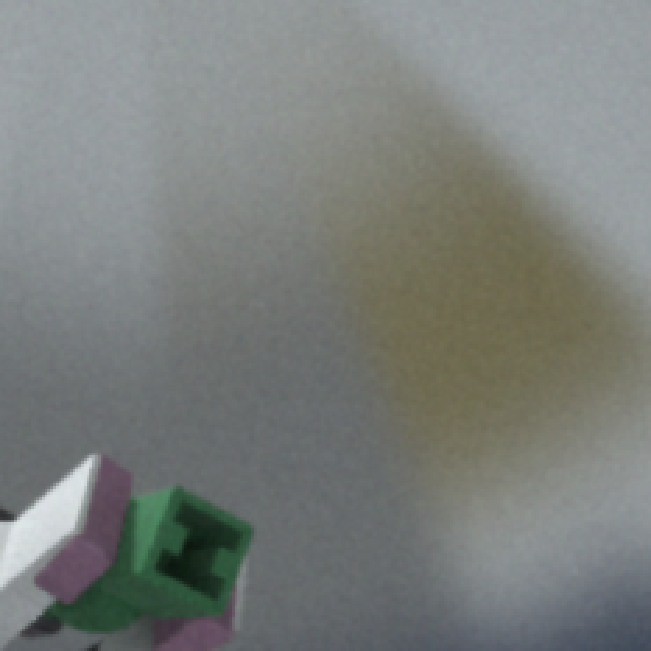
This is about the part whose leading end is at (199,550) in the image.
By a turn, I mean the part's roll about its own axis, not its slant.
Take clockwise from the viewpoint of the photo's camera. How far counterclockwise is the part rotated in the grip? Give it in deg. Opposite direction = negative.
6
